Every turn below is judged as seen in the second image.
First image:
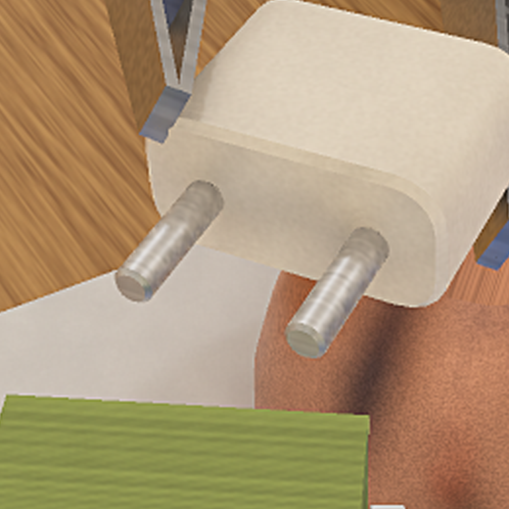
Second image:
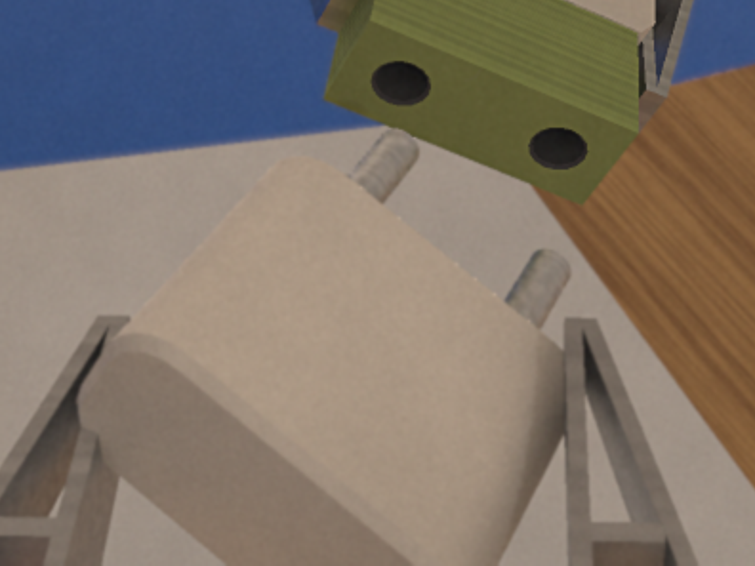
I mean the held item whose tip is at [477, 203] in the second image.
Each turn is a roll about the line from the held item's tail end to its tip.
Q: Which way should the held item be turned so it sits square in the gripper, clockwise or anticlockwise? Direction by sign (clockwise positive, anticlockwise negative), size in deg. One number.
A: -31
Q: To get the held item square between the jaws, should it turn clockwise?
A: No
